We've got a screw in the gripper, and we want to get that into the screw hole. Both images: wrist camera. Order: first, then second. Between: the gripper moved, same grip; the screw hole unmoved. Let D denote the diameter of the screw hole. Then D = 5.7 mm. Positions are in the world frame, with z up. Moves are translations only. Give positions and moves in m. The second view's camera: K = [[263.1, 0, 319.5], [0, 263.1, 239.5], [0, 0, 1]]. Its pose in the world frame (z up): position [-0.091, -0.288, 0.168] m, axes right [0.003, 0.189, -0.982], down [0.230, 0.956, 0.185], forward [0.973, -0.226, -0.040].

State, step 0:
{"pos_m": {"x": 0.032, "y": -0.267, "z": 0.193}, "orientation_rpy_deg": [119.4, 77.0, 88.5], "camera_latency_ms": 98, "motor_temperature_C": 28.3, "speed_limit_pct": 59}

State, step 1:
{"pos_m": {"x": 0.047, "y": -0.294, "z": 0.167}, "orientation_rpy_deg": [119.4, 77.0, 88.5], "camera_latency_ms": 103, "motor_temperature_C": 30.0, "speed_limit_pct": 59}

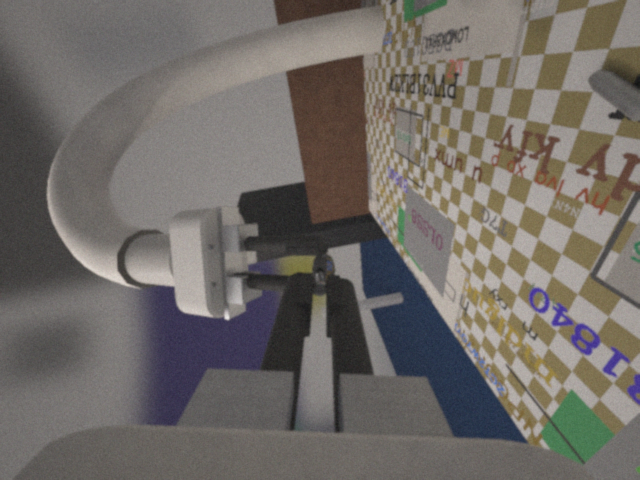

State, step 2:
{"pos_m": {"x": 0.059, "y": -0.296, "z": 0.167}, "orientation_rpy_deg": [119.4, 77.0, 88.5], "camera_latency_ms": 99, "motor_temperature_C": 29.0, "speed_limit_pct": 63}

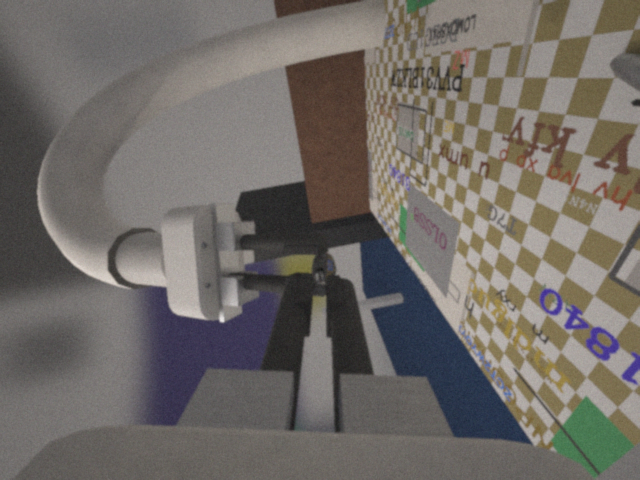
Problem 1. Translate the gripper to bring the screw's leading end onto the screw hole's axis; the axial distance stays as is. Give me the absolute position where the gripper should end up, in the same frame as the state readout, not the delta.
{"x": 0.059, "y": -0.296, "z": 0.167}
